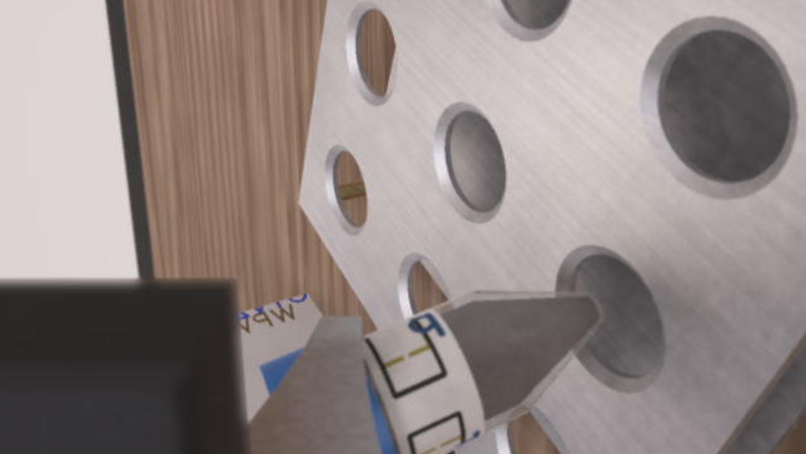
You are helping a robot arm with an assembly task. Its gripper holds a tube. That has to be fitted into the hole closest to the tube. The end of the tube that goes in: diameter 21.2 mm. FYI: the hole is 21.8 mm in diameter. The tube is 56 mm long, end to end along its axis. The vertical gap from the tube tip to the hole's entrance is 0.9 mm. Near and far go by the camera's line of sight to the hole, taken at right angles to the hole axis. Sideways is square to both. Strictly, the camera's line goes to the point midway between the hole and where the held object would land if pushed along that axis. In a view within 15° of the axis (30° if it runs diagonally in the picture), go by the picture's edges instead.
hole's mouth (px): (606, 318)
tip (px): (595, 307)
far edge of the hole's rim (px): (570, 331)
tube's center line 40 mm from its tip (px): (382, 403)
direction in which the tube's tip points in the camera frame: [0.91, -0.32, 0.28]
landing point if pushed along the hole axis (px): (599, 305)

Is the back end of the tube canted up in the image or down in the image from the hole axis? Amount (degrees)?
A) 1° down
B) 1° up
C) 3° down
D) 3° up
C

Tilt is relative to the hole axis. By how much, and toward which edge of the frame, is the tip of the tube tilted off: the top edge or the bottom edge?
3° toward the top edge

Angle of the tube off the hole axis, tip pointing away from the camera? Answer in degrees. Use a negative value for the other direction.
-16

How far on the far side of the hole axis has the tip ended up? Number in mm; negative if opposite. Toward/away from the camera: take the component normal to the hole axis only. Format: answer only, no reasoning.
0
